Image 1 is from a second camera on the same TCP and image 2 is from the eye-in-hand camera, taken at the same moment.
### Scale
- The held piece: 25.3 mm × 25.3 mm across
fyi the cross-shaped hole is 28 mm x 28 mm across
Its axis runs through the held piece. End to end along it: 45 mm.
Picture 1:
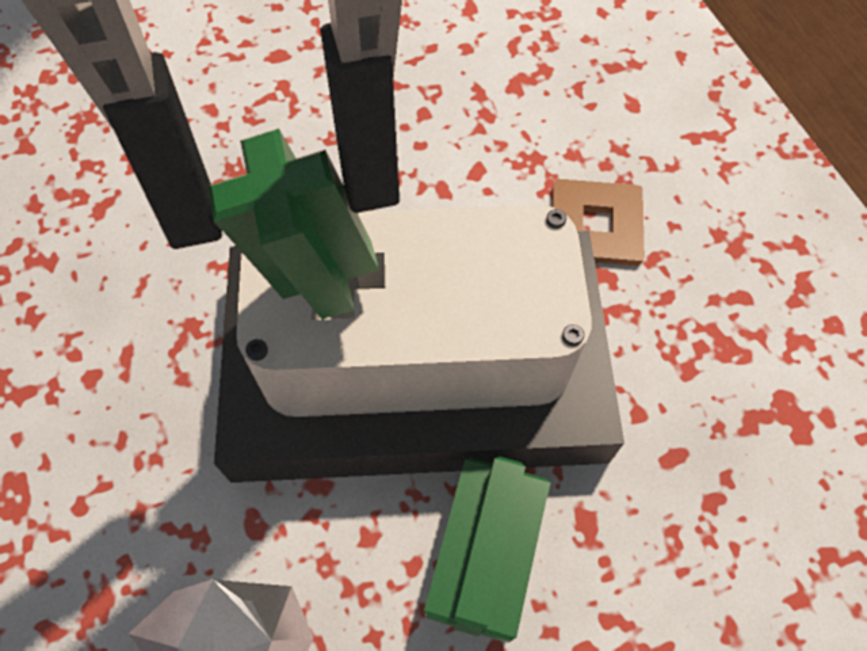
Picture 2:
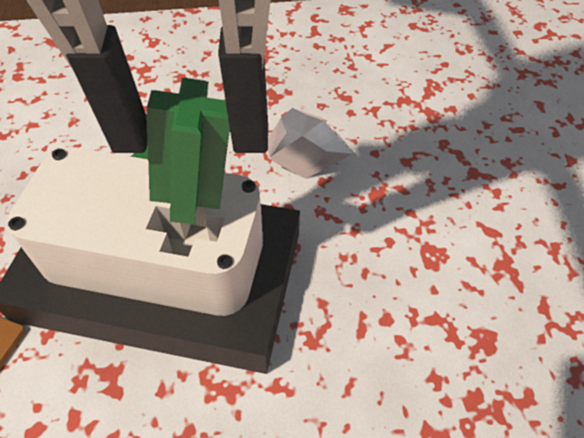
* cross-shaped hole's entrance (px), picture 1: (332, 272)
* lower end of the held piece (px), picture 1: (328, 271)
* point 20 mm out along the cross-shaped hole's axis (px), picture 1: (323, 231)
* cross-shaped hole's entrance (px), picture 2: (185, 223)
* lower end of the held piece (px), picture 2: (186, 198)
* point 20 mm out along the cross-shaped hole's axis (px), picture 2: (177, 190)
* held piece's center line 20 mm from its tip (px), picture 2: (188, 160)
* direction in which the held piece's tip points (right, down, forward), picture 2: [-0.19, 0.62, 0.76]
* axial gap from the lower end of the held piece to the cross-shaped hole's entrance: 9.1 mm
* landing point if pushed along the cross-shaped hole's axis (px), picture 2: (189, 212)
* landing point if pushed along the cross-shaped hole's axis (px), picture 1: (332, 289)
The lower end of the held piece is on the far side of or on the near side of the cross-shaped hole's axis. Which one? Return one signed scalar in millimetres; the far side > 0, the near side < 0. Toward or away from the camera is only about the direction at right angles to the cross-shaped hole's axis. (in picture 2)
4.4
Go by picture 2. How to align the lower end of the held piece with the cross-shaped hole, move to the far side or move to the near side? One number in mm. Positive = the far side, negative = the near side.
-4.4
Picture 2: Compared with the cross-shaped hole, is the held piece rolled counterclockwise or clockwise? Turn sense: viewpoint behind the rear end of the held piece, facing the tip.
counterclockwise
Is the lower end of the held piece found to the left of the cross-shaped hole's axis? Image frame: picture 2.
no
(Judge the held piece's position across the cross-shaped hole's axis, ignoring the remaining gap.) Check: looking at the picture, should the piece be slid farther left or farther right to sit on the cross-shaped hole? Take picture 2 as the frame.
Farther left
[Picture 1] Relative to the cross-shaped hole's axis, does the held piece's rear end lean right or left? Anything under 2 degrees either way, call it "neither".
left
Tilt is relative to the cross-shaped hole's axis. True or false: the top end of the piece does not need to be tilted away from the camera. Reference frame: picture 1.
False
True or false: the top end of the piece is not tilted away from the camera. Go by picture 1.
True
